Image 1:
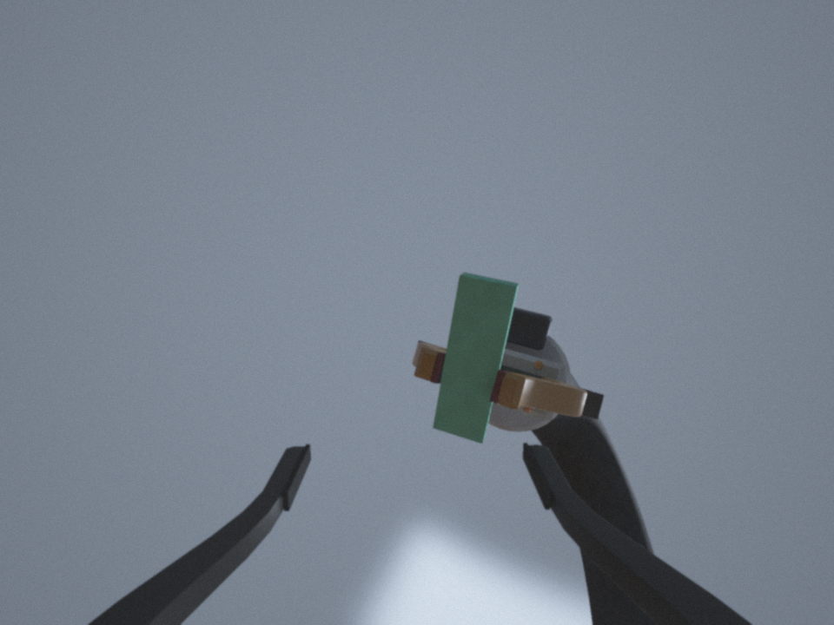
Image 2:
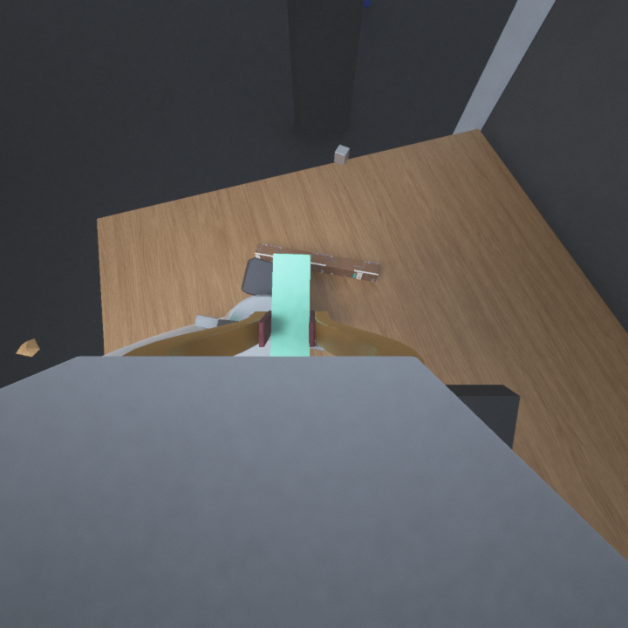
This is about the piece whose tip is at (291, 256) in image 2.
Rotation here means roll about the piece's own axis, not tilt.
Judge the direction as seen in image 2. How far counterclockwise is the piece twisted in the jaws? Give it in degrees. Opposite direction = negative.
-5
